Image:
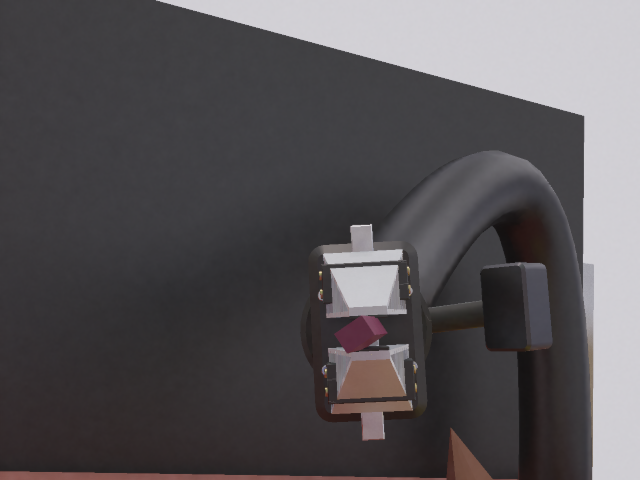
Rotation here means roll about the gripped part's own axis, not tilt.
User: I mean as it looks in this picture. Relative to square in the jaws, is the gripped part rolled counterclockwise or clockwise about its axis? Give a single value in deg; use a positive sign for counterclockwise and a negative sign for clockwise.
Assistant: 31
